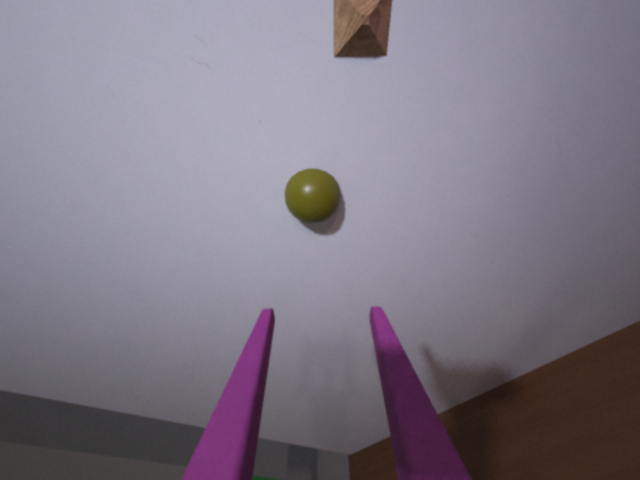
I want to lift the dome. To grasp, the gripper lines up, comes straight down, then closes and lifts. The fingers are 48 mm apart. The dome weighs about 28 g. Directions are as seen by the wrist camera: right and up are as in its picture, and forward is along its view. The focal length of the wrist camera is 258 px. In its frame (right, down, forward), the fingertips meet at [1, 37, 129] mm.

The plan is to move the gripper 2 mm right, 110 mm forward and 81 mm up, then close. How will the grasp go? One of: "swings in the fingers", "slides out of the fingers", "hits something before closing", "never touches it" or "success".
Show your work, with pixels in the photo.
Open fingertips: [297, 193] and [349, 192]
Their height above the table: 15 mm
Way in: a finger hits the dome at [297, 201].
Answer: hits something before closing

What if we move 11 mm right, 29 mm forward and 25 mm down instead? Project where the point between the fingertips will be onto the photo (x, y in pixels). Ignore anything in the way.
[339, 339]

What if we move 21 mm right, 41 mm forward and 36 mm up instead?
[352, 241]
